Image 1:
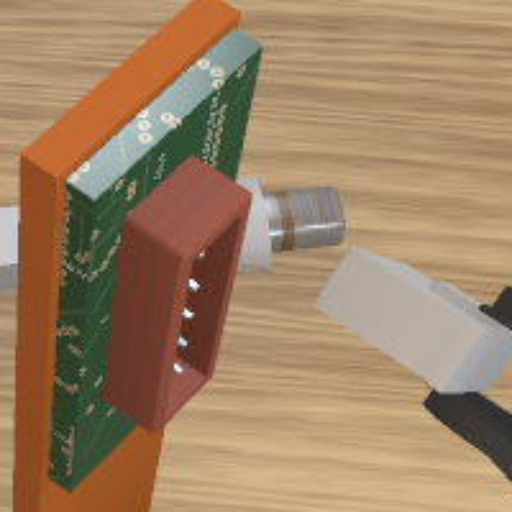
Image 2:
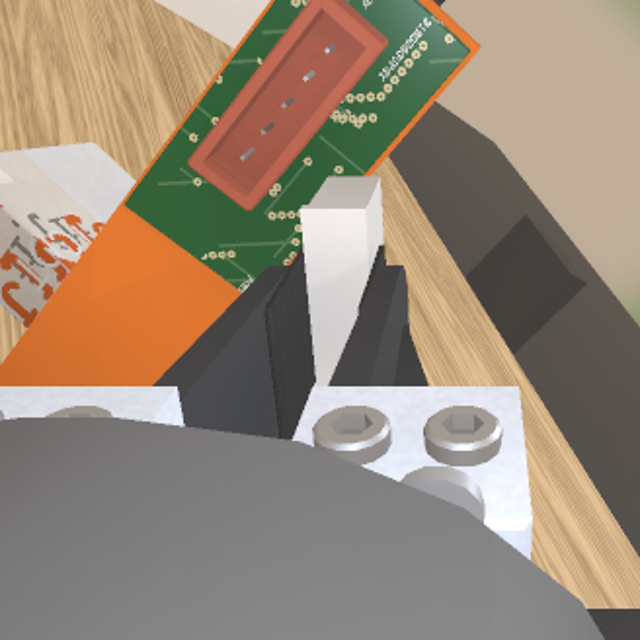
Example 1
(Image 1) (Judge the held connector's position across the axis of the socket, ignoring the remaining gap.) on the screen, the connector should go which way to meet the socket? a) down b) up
a

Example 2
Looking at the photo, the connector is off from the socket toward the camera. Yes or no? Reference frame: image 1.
No

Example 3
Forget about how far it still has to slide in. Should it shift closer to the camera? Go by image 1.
Yes

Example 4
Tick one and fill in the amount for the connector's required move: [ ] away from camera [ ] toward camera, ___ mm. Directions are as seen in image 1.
Toward camera, 24 mm
